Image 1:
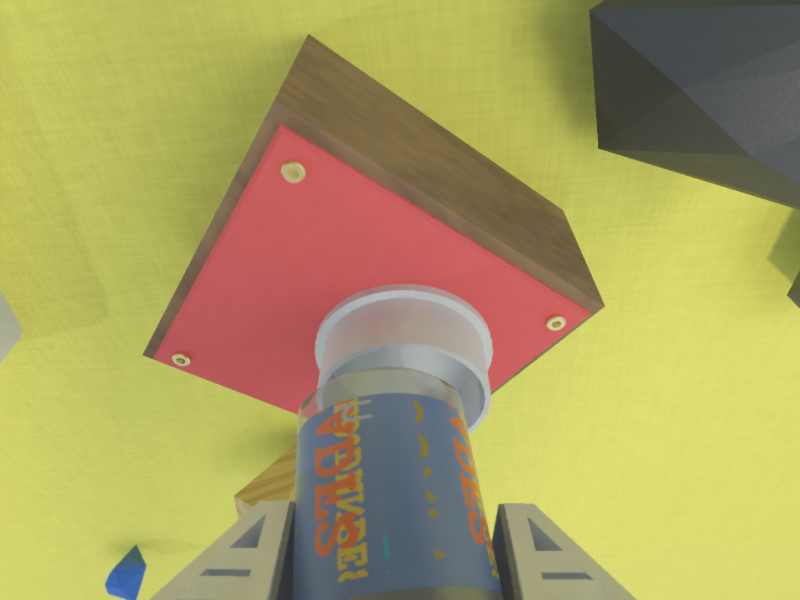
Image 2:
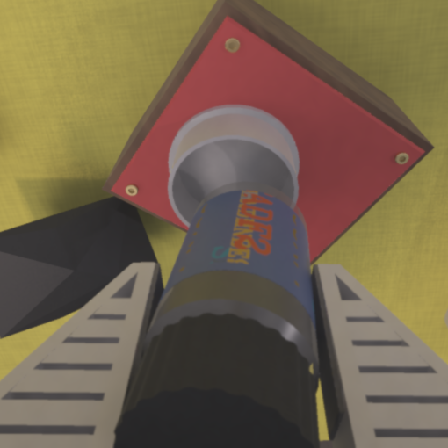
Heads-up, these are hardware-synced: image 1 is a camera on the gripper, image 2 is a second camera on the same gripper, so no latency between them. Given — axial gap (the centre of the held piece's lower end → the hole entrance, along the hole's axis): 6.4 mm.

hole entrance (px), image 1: (403, 403)
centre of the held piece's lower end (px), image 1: (380, 406)
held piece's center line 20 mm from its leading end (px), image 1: (389, 512)
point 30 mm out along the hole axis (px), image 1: (403, 548)
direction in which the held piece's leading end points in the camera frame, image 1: [-0.11, -0.75, 0.66]
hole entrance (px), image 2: (233, 192)
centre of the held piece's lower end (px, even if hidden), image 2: (249, 228)
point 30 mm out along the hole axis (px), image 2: (230, 279)
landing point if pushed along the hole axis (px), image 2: (249, 213)
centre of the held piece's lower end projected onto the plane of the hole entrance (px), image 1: (381, 380)
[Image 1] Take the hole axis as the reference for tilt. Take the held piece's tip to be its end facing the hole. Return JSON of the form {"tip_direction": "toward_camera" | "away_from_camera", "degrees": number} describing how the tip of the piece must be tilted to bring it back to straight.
{"tip_direction": "away_from_camera", "degrees": 7.0}
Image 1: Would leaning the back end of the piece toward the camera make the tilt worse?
No
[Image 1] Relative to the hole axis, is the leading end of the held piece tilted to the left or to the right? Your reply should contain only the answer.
left
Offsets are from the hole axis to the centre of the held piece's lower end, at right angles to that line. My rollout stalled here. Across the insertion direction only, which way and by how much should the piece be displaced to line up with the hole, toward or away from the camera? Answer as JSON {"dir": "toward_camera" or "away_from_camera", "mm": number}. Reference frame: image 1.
{"dir": "away_from_camera", "mm": 7}
